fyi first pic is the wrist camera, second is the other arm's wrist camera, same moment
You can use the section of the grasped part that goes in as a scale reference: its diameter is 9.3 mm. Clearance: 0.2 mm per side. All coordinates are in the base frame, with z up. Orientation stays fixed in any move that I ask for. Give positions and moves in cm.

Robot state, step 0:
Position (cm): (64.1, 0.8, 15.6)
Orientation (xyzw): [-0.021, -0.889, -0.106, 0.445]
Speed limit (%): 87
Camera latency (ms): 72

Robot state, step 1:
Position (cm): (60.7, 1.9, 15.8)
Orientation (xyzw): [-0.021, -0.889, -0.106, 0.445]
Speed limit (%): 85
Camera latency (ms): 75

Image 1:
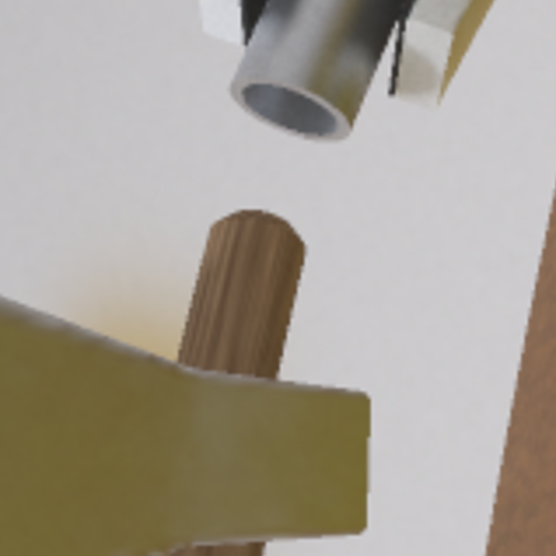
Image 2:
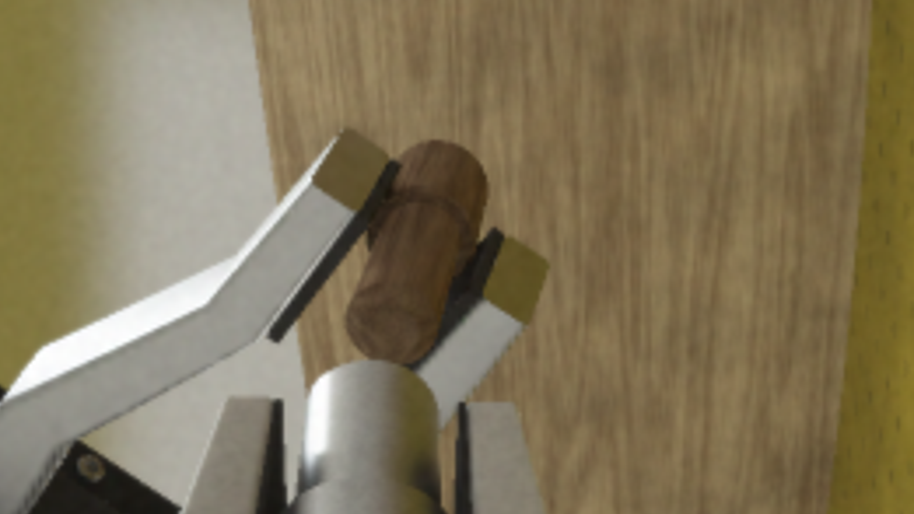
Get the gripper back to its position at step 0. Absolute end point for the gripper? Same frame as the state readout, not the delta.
(64.1, 0.8, 15.6)
